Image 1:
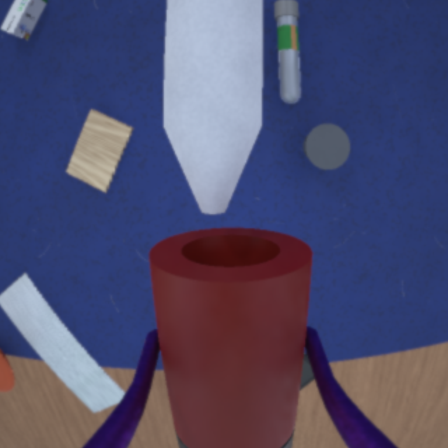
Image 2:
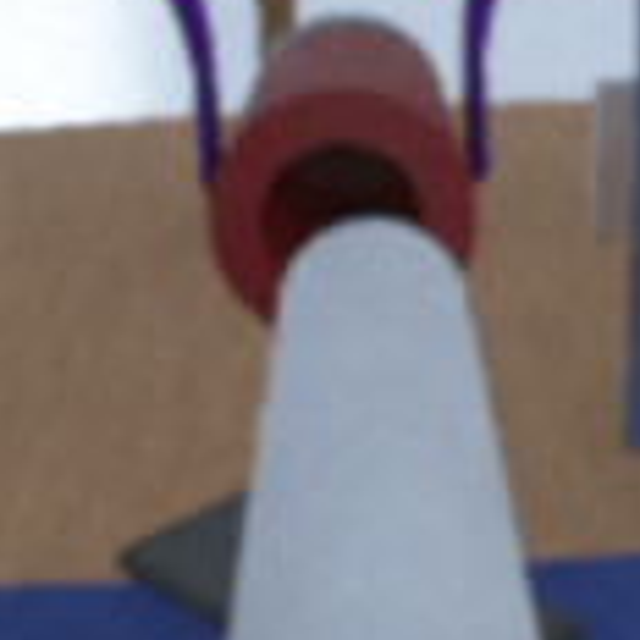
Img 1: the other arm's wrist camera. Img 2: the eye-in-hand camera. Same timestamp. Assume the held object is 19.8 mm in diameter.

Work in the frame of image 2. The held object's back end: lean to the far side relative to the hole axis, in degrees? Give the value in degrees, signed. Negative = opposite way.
0
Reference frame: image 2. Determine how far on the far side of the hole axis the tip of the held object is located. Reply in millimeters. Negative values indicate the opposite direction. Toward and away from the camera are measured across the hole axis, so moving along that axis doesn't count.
1.9
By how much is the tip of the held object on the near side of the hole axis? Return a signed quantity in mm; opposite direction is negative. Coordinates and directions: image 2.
-1.9
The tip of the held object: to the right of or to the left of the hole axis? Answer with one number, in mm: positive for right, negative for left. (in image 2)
3.7
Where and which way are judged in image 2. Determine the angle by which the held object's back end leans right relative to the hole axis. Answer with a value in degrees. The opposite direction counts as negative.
0
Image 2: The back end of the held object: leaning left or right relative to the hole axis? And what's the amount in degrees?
0°
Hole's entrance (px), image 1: [230, 248]
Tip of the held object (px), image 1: [213, 211]
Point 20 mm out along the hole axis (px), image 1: [230, 152]
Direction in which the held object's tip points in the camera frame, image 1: [-0.01, 0.97, 0.25]
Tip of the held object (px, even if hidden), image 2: [371, 256]
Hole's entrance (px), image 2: [342, 221]
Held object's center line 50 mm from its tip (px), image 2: [376, 446]
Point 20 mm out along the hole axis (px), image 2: [339, 275]
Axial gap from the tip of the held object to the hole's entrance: 7.6 mm
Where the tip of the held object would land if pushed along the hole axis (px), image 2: [371, 236]
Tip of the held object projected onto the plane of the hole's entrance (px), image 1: [214, 245]
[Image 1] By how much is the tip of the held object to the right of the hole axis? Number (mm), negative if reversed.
-3.5
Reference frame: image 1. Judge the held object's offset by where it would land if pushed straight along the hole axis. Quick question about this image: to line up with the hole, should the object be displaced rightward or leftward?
It should be displaced rightward.
